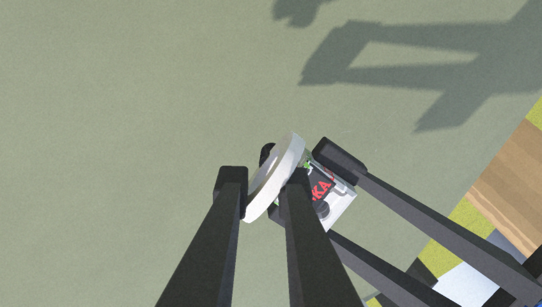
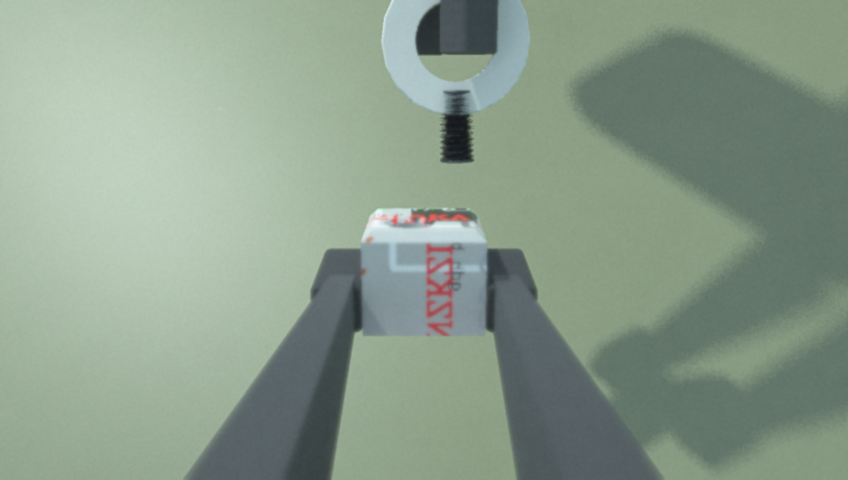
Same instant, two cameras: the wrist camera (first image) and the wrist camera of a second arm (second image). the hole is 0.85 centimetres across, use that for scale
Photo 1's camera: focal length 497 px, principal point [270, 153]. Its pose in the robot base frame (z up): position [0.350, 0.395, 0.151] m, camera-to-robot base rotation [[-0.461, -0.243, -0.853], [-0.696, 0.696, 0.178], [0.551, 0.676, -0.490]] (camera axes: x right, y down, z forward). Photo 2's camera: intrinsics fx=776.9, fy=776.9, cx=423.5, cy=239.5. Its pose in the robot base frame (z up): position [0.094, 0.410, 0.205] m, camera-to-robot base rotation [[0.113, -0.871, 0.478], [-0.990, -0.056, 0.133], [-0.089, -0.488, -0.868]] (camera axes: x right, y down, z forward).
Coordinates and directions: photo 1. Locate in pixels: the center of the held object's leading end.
[271, 152]

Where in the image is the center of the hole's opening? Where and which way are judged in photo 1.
[319, 210]

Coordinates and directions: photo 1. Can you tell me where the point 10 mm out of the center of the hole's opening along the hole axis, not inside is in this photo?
[322, 220]

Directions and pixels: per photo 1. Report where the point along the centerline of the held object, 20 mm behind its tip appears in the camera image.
[269, 170]

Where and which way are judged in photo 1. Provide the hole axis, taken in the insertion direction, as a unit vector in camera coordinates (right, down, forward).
[-0.01, -0.29, 0.96]

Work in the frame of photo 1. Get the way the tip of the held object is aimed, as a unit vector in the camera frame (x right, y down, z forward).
[0.03, -0.29, 0.96]

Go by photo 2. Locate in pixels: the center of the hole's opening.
[410, 222]

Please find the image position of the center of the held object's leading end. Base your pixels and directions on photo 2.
[457, 161]

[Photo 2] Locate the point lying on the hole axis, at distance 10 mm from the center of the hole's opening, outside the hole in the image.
[410, 169]

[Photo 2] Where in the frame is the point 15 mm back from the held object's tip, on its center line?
[456, 93]

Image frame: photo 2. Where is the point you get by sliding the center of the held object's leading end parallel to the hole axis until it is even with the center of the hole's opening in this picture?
[456, 195]

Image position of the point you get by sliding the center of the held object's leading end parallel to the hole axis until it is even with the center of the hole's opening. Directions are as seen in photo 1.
[271, 146]

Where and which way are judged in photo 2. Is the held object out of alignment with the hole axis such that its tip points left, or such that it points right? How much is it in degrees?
1° right

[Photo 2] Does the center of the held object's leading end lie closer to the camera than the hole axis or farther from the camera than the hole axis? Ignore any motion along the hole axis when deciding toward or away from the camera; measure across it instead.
Farther

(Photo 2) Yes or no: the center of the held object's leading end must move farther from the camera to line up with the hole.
No

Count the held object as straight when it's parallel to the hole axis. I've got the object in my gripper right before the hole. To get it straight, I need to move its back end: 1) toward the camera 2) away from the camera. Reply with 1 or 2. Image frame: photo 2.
1
